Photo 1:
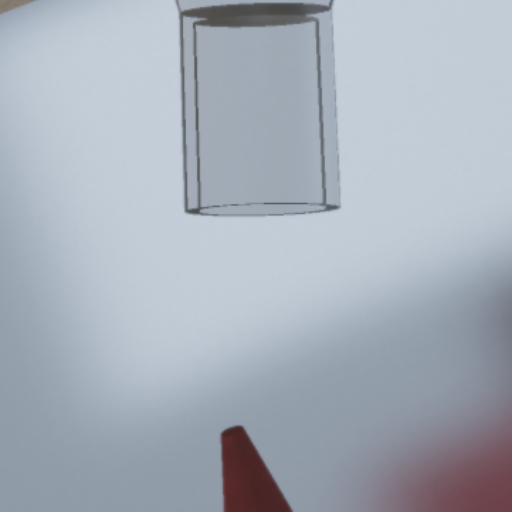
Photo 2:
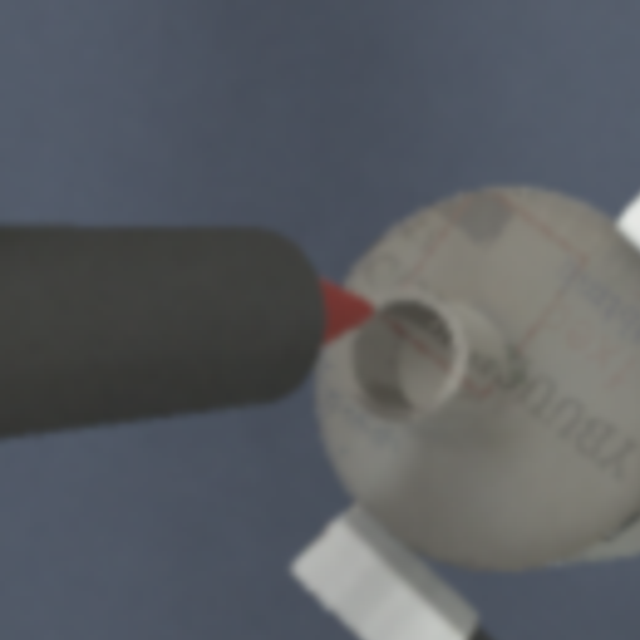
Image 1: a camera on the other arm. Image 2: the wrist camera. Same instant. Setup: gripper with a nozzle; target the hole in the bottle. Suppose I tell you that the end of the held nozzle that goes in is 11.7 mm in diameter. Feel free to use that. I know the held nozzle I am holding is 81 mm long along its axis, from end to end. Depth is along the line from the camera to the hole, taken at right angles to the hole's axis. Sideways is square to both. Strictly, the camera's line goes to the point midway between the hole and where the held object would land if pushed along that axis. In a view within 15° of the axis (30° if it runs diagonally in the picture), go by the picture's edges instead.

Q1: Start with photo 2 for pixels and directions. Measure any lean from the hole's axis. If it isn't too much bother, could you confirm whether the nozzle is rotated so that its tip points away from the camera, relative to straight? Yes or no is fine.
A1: No
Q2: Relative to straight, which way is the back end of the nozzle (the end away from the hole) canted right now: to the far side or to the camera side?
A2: Far side
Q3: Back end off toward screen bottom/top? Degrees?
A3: Toward screen bottom, 11.3°
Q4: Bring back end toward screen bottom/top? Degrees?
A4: Toward screen top, 11.3°
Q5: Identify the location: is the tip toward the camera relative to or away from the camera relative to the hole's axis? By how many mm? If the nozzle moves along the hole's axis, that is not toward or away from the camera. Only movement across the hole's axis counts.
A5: Toward, 1 mm
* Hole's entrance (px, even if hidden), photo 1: [262, 209]
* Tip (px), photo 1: [232, 431]
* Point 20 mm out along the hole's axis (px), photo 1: [269, 419]
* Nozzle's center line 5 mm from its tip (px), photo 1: [246, 481]
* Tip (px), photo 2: [364, 310]
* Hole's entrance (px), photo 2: [402, 355]
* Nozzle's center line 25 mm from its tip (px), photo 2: [219, 319]
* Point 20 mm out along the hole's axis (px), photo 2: [345, 338]
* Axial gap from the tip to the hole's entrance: 21 mm
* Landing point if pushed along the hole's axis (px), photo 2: [422, 330]
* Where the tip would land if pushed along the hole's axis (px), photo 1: [225, 210]
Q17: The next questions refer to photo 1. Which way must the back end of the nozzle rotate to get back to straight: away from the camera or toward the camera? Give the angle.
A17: Toward the camera, 4.9°
